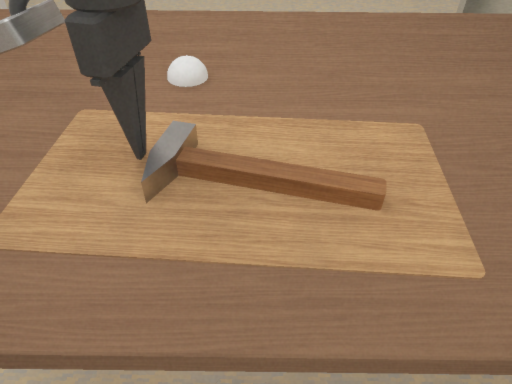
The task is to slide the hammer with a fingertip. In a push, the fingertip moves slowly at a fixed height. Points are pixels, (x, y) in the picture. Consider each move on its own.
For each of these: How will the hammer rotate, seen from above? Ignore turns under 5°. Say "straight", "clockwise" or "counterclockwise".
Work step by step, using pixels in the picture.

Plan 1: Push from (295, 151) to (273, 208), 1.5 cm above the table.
Center of mass: (182, 156)
Looking along the push, its line passes 11.7 cm left of the center of mass.
Pushing on the left turns it clockwise.
Answer: clockwise

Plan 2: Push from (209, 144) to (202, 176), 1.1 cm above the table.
Center of mass: (182, 156)
Looking along the push, its line passes 2.6 cm left of the center of mass.
Pushing on the left turns it clockwise.
Answer: clockwise

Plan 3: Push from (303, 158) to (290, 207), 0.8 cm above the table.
Center of mass: (182, 156)
Looking along the push, its line passes 12.9 cm left of the center of mass.
Pushing on the left turns it clockwise.
Answer: clockwise

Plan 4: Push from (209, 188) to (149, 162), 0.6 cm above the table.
Center of mass: (182, 156)
Looking along the push, its line passes 2.0 cm left of the center of mass.
Pushing on the left turns it clockwise.
Answer: clockwise

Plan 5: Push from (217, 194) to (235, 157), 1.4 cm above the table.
Center of mass: (182, 156)
Looking along the push, its line passes 5.7 cm right of the center of mass.
Pushing on the right turns it counterclockwise.
Answer: counterclockwise

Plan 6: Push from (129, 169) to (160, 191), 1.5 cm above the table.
Center of mass: (182, 156)
Looking along the push, its line passes 5.3 cm right of the center of mass.
Pushing on the right turns it counterclockwise.
Answer: counterclockwise
